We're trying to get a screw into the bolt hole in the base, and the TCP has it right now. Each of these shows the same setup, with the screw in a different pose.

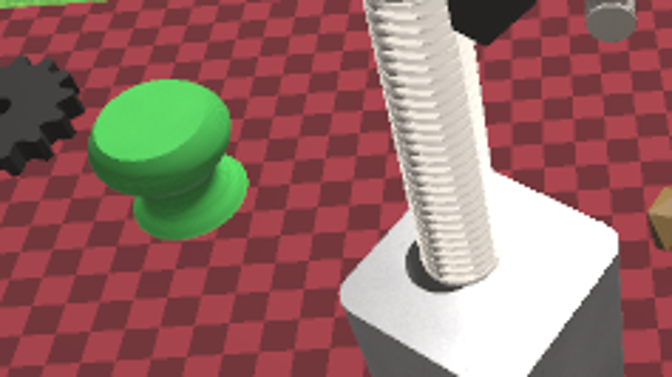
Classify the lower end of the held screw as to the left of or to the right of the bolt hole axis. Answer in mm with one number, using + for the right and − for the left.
4.1

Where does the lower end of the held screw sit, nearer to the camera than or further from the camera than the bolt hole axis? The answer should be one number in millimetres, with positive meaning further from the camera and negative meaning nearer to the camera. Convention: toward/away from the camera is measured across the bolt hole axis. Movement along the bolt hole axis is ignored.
-4.0

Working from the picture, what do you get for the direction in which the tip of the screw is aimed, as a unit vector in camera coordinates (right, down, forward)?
[0.04, 0.68, 0.73]

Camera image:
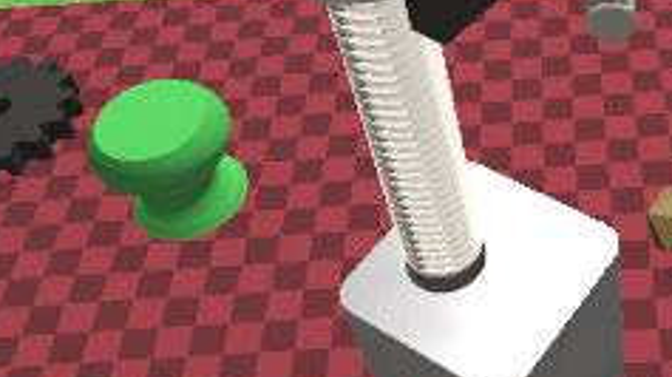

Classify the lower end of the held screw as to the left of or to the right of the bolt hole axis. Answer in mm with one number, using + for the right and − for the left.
0.0

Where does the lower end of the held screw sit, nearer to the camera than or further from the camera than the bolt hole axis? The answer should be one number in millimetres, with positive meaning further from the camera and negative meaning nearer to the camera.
0.0

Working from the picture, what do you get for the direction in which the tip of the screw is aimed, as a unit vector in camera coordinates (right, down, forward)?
[0.07, 0.66, 0.75]

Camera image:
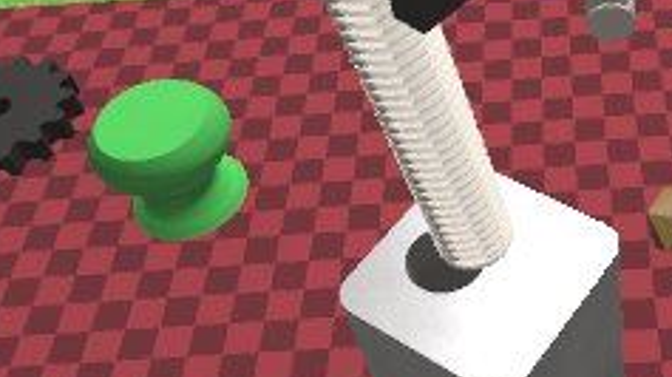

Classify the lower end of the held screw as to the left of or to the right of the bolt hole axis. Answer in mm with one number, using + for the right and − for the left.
8.5

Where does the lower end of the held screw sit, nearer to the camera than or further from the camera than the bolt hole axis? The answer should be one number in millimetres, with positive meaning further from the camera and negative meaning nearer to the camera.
0.3

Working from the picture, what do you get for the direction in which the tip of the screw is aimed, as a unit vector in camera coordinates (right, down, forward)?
[0.19, 0.67, 0.72]

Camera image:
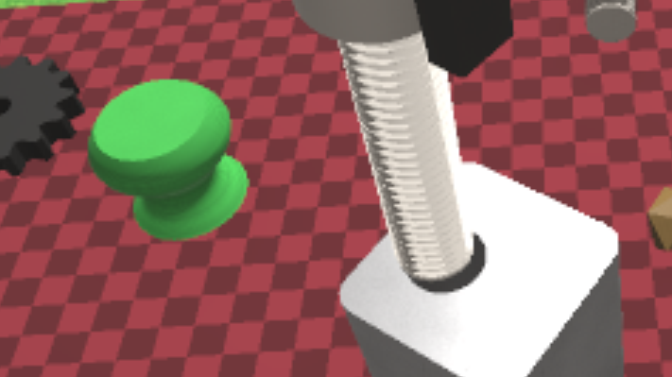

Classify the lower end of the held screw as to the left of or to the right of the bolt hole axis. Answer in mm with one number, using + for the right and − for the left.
-2.2

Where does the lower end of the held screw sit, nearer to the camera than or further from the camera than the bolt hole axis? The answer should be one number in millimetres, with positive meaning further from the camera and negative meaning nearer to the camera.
3.1

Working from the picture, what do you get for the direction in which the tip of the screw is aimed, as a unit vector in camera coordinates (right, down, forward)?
[0.02, 0.61, 0.80]
